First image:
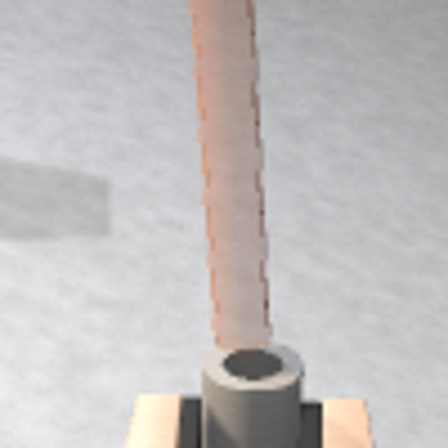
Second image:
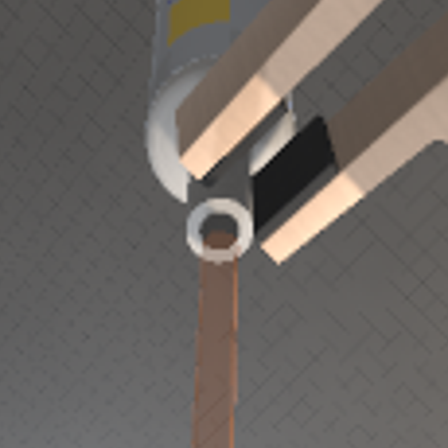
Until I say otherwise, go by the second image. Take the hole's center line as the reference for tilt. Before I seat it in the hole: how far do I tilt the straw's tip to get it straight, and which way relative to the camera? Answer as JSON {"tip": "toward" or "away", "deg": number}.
{"tip": "away", "deg": 8}

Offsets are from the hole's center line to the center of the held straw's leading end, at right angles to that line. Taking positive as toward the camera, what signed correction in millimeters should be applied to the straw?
+1.7 mm

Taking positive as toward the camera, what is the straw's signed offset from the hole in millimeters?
-1.7 mm

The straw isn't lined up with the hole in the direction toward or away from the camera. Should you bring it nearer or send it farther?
Nearer
